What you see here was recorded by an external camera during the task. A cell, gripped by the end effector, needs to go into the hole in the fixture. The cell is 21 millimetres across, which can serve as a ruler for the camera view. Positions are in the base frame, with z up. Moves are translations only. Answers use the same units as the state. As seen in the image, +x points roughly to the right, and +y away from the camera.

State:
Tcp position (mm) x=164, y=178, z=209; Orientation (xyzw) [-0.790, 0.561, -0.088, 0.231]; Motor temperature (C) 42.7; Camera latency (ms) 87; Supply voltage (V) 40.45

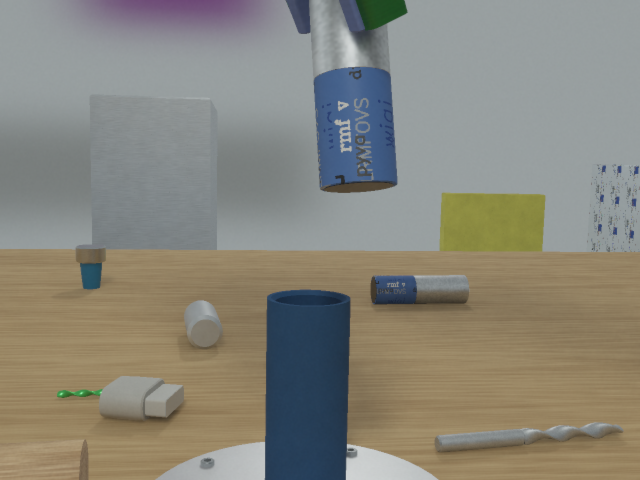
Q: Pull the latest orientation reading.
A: [-0.790, 0.561, -0.088, 0.231]

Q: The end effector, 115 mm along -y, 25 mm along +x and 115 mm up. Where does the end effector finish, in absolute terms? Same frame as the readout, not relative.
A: x=189, y=63, z=324
